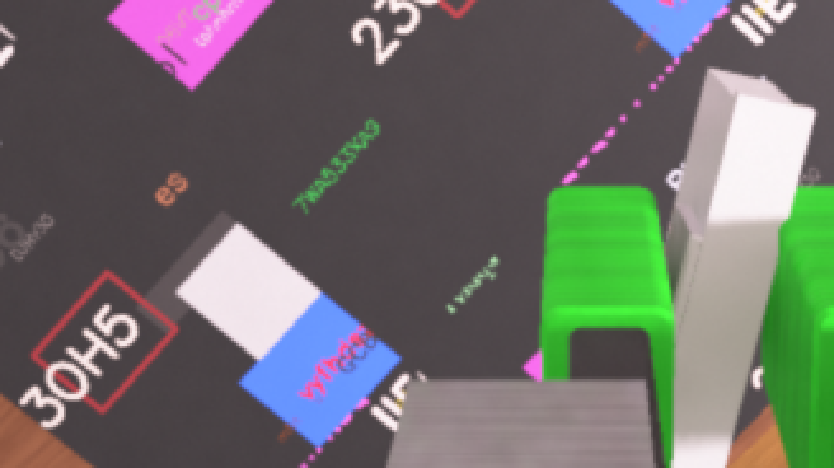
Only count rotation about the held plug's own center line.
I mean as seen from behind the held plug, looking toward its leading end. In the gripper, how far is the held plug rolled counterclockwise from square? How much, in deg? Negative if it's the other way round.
-13

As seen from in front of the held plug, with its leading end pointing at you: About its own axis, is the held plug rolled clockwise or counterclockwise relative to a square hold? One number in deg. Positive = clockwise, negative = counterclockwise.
-13

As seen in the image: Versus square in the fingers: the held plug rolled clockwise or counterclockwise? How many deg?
Clockwise, 13°

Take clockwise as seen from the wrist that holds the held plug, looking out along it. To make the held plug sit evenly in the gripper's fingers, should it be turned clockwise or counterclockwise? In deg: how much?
Counterclockwise, 13°
